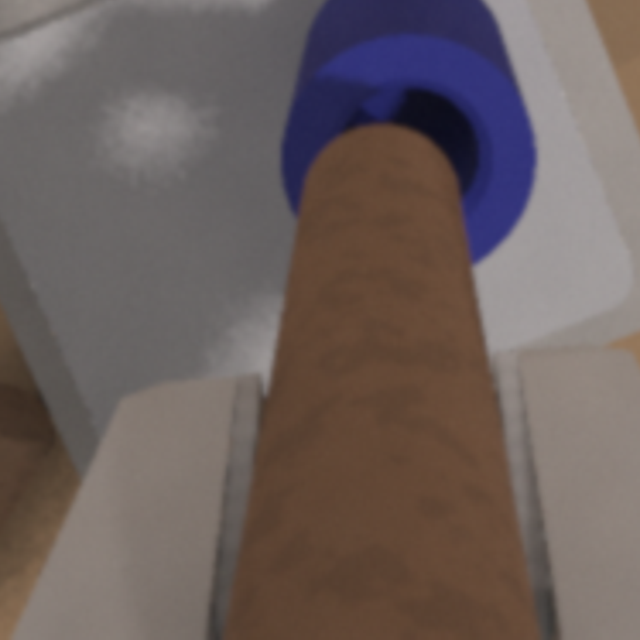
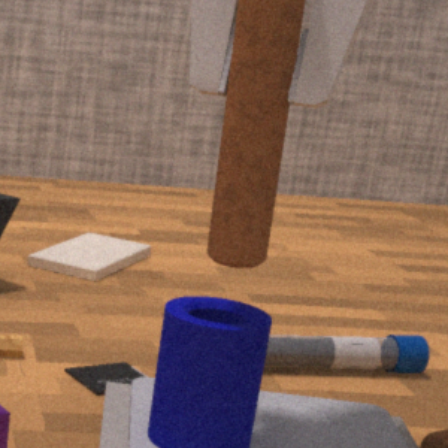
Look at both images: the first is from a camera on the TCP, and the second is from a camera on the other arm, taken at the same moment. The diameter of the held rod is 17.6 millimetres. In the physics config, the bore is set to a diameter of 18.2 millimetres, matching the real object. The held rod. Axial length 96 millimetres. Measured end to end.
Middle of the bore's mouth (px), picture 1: [408, 160]
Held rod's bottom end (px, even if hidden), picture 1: [380, 197]
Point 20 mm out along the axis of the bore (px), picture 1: [411, 225]
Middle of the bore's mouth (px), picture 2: [218, 312]
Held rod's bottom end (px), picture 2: [235, 260]
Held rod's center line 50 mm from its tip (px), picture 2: [259, 89]
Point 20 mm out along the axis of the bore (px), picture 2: [228, 249]
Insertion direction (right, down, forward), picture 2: [-0.08, 0.93, 0.35]
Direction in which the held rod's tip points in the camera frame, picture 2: [-0.05, 0.92, 0.39]
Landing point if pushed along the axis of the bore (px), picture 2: [226, 316]
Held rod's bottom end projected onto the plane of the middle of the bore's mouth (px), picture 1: [381, 143]
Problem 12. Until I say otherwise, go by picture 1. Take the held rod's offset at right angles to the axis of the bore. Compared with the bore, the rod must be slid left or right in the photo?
Right
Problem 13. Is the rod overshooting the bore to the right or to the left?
left
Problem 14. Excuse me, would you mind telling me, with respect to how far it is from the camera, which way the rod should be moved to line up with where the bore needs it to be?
Farther from the camera
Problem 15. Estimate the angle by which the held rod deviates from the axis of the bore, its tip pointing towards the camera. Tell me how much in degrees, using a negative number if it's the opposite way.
-3
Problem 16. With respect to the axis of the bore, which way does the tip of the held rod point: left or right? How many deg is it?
0°
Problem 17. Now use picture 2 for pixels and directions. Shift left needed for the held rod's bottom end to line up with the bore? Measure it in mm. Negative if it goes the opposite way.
3
